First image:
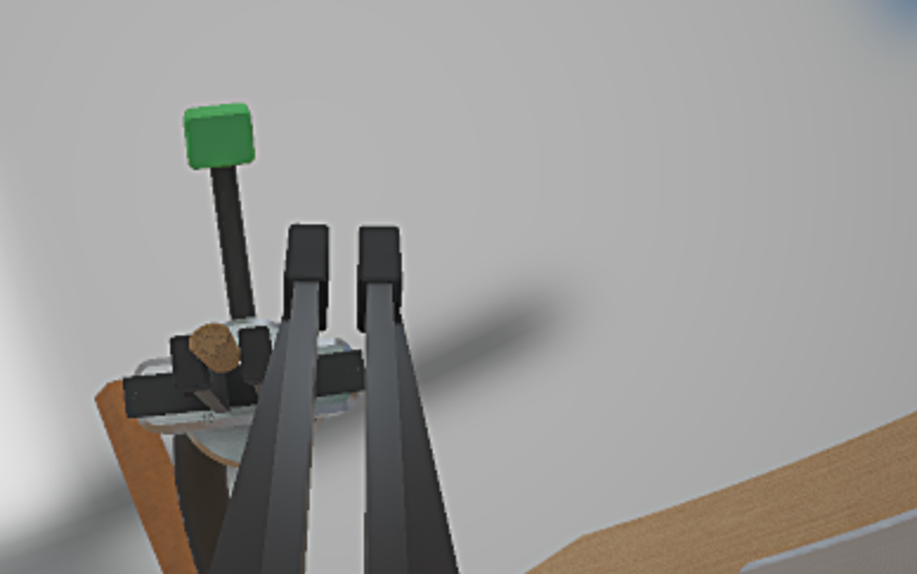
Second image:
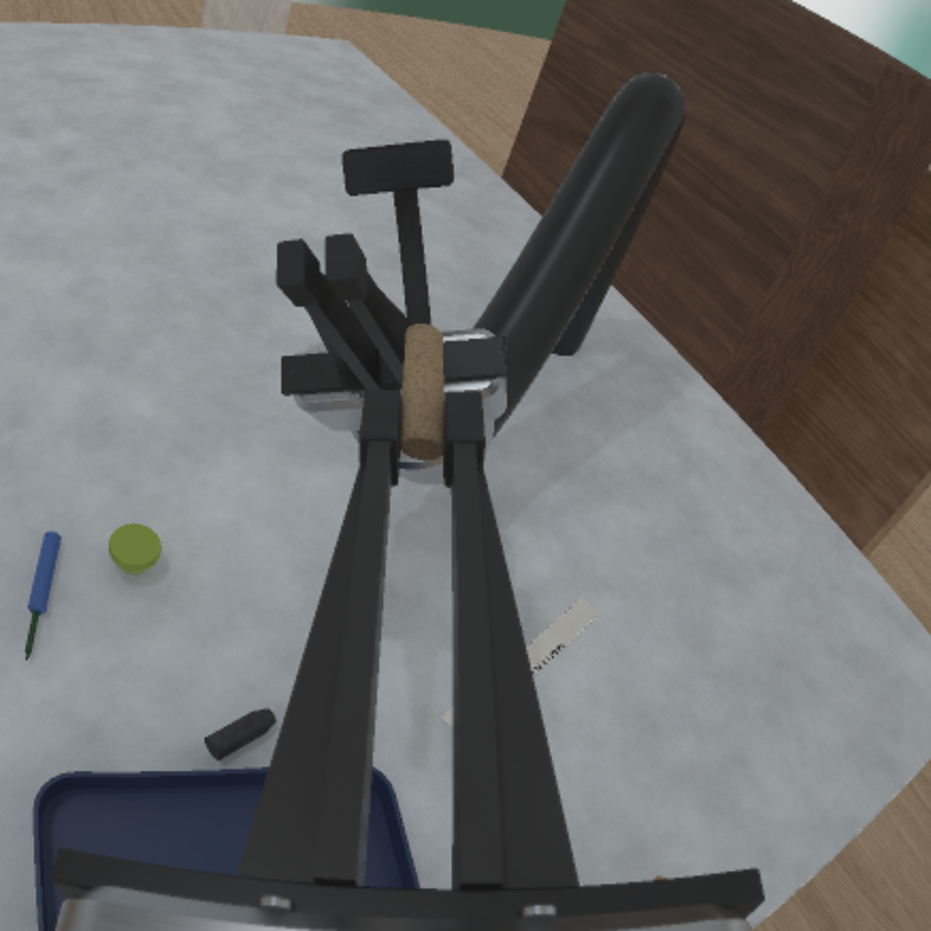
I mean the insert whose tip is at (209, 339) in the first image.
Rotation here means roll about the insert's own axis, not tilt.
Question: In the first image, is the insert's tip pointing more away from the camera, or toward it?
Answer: toward
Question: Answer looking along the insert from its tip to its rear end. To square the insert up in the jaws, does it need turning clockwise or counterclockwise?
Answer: clockwise
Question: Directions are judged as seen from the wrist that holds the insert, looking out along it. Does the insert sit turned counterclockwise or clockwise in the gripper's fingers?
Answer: clockwise
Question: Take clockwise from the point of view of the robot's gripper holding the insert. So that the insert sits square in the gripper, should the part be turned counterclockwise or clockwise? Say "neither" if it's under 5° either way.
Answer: counterclockwise
